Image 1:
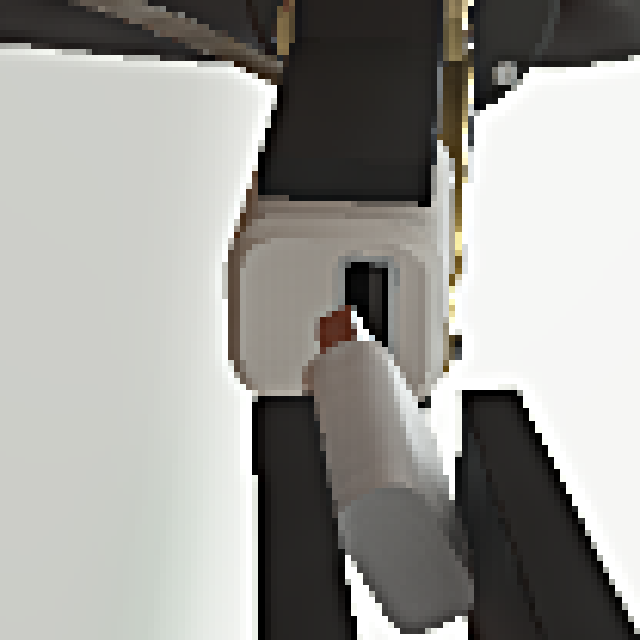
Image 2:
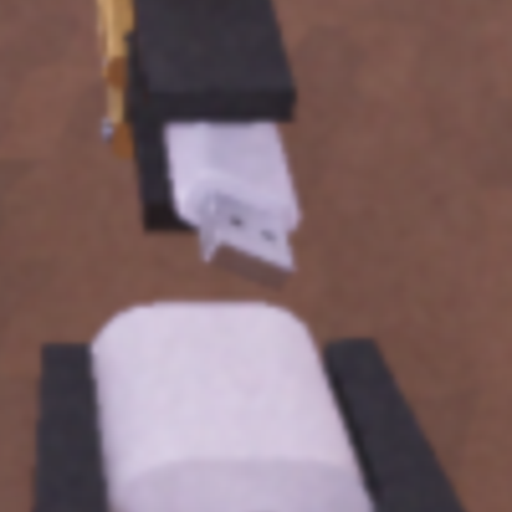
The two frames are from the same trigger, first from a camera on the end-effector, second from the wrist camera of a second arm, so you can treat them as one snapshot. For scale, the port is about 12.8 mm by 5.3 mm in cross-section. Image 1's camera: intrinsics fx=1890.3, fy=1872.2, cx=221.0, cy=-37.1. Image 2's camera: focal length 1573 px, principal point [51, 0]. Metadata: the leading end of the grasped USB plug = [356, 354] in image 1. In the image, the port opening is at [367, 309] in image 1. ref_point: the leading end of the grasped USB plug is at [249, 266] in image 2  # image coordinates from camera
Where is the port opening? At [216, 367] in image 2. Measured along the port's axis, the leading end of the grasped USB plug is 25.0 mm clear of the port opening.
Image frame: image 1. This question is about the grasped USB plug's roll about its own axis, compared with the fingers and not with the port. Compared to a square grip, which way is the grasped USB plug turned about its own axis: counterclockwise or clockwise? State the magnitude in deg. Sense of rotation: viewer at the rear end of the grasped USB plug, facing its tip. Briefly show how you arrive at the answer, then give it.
Across its tip, its midline runs from [338, 363] to [374, 345]
Square in the fingers, that would run from [336, 355] to [377, 354]
So it's rolled about 28° counterclockwise
Answer: 28° counterclockwise
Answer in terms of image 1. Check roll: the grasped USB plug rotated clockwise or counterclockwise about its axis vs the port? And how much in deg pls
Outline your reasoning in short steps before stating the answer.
Across its tip, its midline runs from [338, 363] to [374, 345]
Matched to the port, that would run from [336, 355] to [377, 353]
So it's rolled about 27° counterclockwise
Answer: 27° counterclockwise
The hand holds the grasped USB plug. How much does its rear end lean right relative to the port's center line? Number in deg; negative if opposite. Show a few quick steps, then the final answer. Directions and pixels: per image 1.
Tip at [356, 354]
30 mm back along its center line: [392, 508]
If it were straight, that would be at [332, 509]
The difference has a component of 60.0 px right
At about 10.62 px/mm, that's 60.0 / 10.62 = 5.6 mm
Its rear end leans asin(5.6 / 30) = 11° that way, so its tip points left
Answer: 11
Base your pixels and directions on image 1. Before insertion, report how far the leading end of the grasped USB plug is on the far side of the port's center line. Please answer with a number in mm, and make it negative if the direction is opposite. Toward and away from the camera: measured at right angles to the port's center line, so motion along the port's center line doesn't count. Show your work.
Image 1: tip at [356, 354], port at [367, 309]
Image 2: tip at [249, 266], port at [216, 367]
Let g be the gap along the axis, d the offset away from image 1's camera, and s the offset to the right in image 1
s ≈ -0.4 mm
In image 1 it looks 5.0 mm out along the axis: 0.47 g + 0.88 d = 5.0
In image 2 it looks 7.6 mm across the axis (right is positive): -0.99 d + 0.11 s = 7.6
Solving: g = 25.1 mm, d = -7.7 mm
Answer: -7.7
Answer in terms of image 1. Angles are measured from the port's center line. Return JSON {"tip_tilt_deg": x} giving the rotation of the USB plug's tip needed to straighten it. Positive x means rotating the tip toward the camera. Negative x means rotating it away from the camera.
{"tip_tilt_deg": 2}
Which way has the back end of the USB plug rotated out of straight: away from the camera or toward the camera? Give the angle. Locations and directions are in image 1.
Toward the camera, 2°
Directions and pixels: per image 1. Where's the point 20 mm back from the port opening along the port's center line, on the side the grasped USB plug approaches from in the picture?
[354, 392]
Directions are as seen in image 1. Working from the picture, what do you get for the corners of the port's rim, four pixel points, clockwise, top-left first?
[346, 262], [389, 264], [388, 356], [345, 354]
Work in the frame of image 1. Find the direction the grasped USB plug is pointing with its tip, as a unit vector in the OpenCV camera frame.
[-0.05, -0.29, 0.96]
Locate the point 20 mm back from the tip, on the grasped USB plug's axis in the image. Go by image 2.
[231, 181]
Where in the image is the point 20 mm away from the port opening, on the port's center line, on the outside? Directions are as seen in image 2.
[197, 288]
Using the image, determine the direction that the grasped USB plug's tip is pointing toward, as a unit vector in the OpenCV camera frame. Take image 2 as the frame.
[0.02, 0.48, -0.88]
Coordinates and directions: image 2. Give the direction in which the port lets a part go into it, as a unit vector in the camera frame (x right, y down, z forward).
[0.03, 0.30, -0.95]
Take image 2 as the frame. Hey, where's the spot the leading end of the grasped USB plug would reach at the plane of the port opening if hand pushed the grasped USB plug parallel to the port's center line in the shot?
[279, 361]
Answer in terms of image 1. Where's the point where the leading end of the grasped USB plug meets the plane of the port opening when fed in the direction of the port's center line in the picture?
[372, 254]
